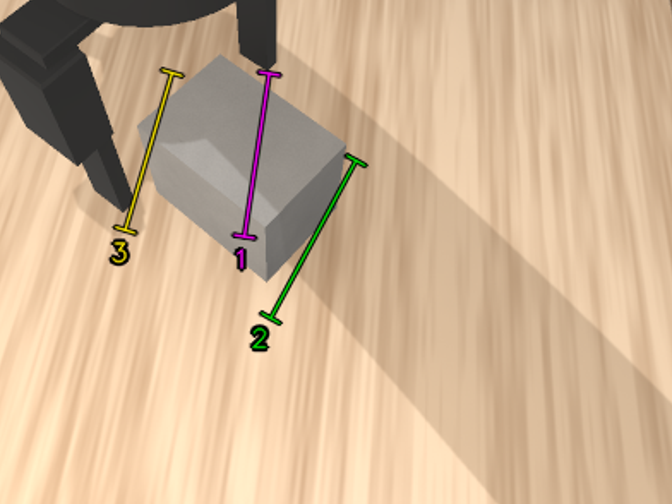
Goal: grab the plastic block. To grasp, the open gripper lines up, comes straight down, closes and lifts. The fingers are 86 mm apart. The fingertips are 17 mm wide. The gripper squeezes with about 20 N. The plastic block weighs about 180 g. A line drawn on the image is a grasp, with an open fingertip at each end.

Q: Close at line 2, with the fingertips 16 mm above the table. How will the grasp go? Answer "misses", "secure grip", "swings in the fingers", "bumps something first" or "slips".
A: slips
